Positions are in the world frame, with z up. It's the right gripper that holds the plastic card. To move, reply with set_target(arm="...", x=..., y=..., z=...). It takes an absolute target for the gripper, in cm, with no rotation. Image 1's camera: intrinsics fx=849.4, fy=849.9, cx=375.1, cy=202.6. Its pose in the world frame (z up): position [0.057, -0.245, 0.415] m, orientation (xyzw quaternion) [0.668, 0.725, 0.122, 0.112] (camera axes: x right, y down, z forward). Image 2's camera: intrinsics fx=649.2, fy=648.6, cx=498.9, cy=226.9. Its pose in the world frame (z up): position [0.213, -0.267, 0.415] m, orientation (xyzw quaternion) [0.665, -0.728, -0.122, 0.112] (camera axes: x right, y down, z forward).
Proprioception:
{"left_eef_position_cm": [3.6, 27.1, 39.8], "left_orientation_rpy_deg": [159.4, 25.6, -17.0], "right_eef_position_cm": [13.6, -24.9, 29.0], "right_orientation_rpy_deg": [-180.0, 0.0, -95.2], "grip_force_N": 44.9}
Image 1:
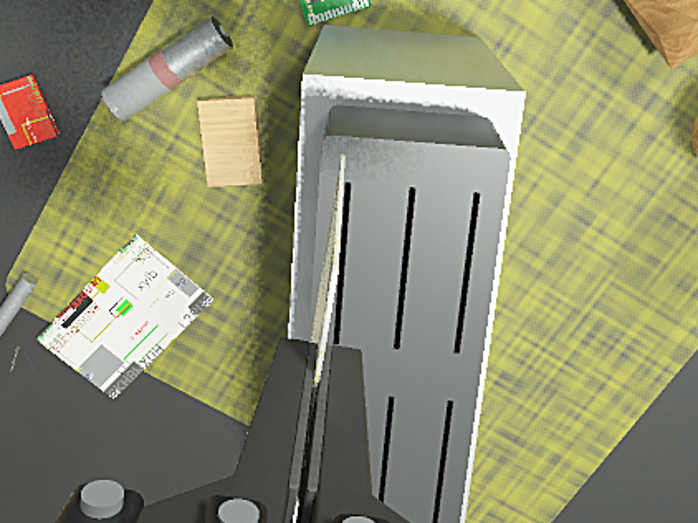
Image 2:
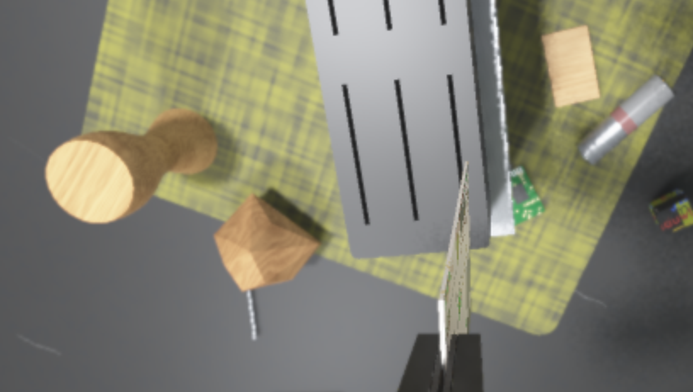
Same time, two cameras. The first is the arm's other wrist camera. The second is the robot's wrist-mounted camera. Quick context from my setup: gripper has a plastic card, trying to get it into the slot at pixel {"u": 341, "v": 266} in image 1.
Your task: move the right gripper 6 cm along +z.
set_target(arm="right", x=13.6, y=-24.9, z=35.0)
